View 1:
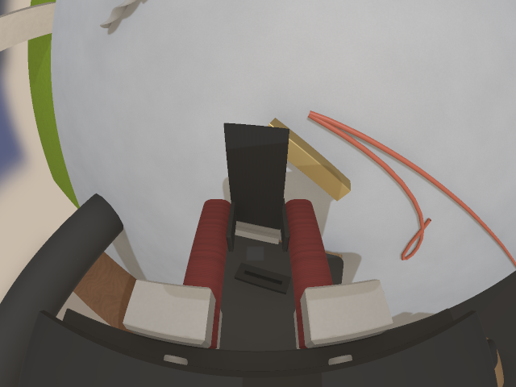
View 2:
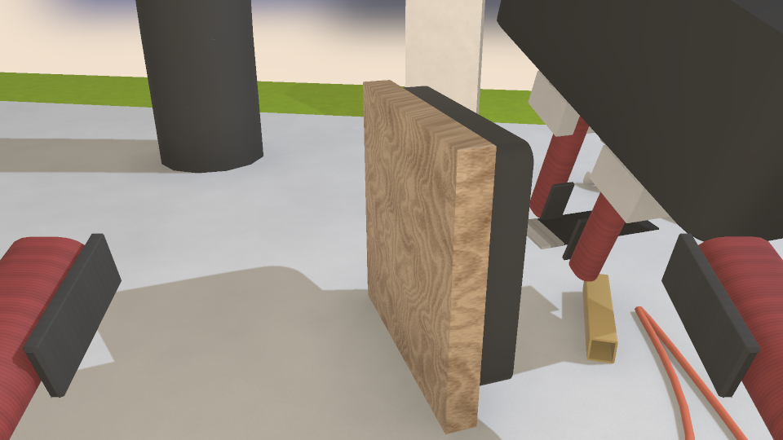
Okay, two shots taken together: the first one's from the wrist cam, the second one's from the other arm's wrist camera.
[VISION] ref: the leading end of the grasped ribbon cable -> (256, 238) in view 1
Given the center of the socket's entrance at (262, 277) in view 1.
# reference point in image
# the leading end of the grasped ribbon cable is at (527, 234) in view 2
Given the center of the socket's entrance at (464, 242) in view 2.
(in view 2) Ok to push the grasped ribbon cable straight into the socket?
No. Twist the grasped ribbon cable 4 degrees clockwise, as seen from its tail end. Shift the grasped ribbon cable 1 mm up in the image and 6 mm closer to the camera. Then guide it straight in.
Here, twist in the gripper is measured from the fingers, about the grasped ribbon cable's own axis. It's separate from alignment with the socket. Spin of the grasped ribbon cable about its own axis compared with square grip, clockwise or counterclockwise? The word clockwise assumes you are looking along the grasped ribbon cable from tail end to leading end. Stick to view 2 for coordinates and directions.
clockwise
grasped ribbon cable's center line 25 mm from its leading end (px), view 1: (255, 198)
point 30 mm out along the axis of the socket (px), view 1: (263, 246)
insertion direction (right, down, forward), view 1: [0.00, 0.78, 0.62]
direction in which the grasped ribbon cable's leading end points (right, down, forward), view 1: [0.00, 0.78, 0.62]
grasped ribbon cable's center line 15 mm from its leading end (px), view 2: (560, 229)
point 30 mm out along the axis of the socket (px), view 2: (535, 231)
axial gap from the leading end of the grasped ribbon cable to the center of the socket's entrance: 30 mm
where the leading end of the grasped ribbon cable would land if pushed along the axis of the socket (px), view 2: (459, 245)
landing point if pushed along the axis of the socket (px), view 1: (256, 269)
